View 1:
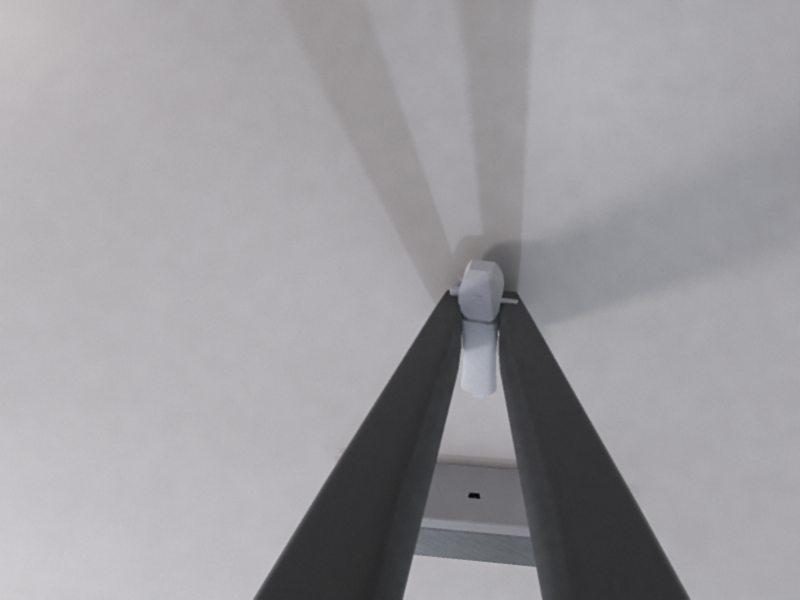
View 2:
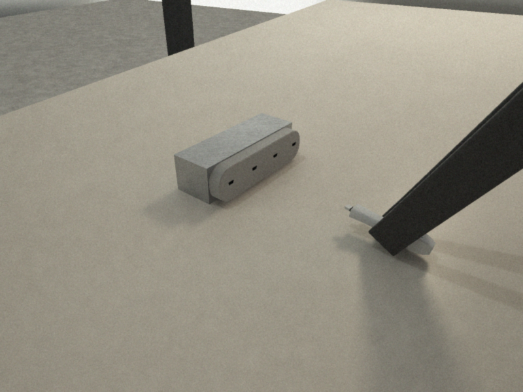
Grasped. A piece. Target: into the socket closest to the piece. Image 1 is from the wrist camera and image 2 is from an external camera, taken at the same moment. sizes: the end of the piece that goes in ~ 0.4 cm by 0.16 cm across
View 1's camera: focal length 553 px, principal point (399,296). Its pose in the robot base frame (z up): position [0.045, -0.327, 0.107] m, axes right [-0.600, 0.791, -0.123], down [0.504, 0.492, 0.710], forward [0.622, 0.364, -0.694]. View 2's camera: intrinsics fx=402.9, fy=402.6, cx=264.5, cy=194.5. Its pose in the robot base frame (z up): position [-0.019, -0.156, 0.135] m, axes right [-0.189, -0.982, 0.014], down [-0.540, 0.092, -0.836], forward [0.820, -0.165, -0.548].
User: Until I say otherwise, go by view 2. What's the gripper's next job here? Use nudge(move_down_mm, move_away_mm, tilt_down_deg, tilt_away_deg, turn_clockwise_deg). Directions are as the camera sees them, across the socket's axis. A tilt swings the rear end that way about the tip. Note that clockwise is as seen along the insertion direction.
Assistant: nudge(-0.9, -0.6, -4, -4, -9)
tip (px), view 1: (478,396)
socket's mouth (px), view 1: (474,495)
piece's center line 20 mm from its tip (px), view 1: (479,348)
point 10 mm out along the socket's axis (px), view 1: (474,483)
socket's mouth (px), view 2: (254,168)
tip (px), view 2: (345,206)
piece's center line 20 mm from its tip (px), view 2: (379,223)
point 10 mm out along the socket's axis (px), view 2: (267,173)
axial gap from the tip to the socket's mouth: 63 mm
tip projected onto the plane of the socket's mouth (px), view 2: (254,169)
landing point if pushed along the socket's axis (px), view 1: (474,492)
